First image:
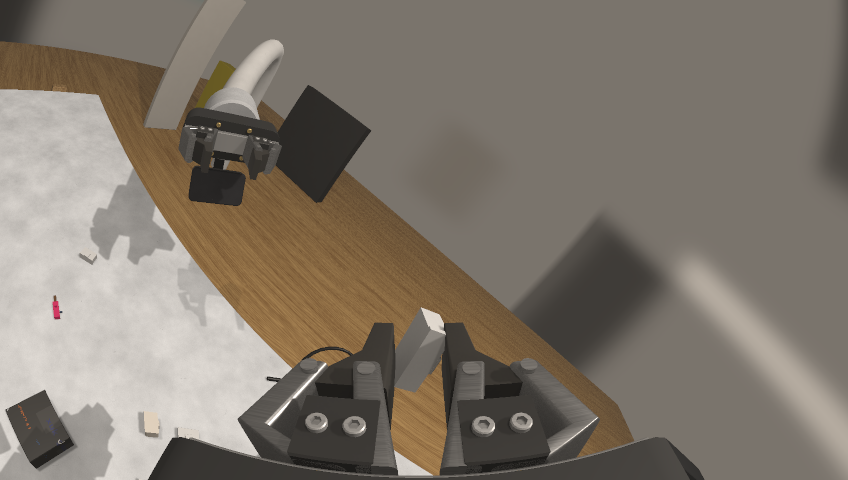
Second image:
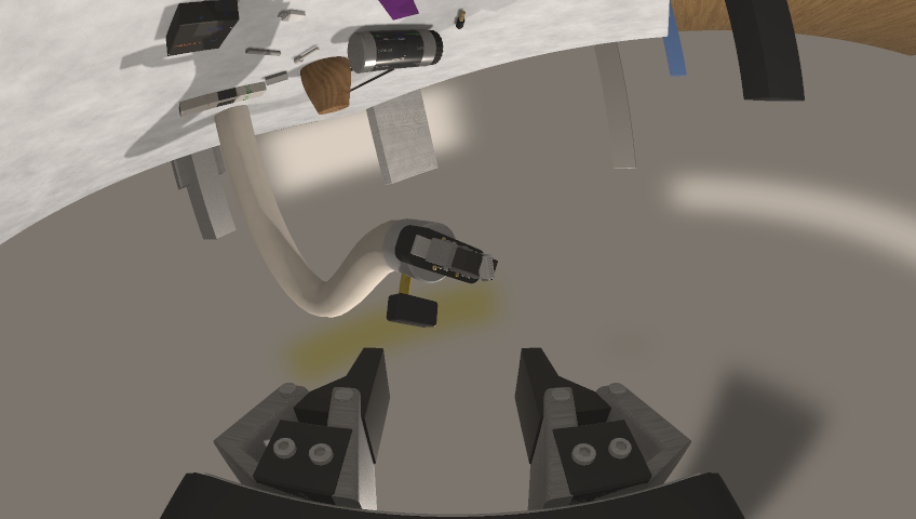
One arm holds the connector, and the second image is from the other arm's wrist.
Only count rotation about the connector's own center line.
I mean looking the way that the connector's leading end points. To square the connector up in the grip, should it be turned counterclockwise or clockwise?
counterclockwise

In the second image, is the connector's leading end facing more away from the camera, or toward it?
toward

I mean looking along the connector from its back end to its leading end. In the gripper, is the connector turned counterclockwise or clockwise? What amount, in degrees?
clockwise, 29 deg

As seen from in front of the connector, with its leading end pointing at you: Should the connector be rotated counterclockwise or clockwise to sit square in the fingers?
clockwise

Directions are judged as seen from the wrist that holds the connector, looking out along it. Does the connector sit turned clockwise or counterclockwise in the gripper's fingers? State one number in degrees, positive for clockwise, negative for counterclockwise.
29
